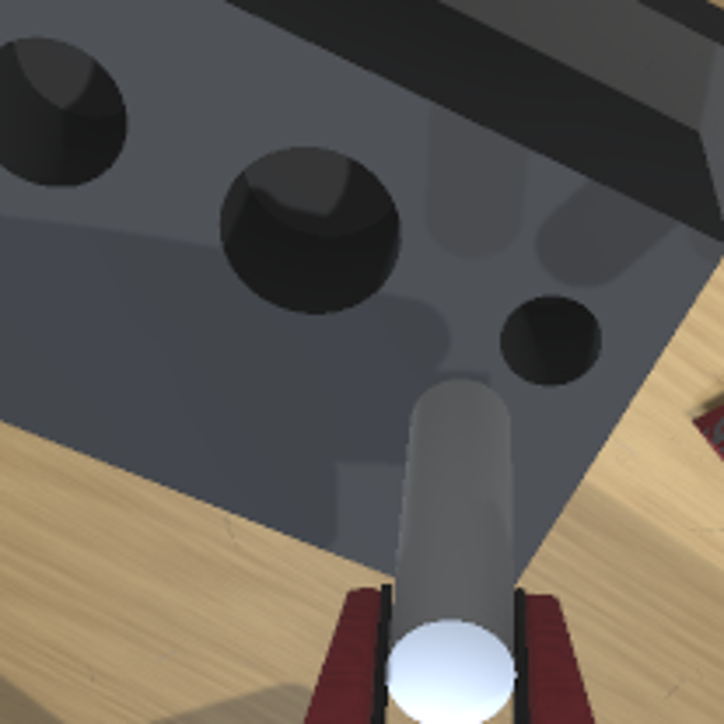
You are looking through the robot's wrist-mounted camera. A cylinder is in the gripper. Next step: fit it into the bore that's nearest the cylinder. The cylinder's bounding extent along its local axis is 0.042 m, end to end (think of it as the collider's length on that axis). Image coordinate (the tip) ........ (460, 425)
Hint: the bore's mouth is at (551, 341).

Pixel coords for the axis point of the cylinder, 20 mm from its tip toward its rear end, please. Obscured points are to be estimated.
(456, 529)

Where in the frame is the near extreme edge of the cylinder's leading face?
(459, 379)

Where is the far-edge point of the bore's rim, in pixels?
(551, 386)

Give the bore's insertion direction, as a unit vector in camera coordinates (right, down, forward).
[-0.01, -0.58, 0.82]

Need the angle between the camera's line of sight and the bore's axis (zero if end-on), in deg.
28

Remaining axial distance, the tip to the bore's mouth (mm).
17.0 mm

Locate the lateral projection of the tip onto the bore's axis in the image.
(556, 428)

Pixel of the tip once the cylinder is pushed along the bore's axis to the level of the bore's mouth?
(462, 338)

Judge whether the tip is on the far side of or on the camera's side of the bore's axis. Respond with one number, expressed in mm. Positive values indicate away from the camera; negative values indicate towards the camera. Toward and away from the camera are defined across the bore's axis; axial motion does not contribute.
-0.5

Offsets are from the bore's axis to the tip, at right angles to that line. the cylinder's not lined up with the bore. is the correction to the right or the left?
to the right

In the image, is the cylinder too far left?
Yes

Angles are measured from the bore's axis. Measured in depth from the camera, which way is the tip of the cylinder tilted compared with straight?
Away from the camera
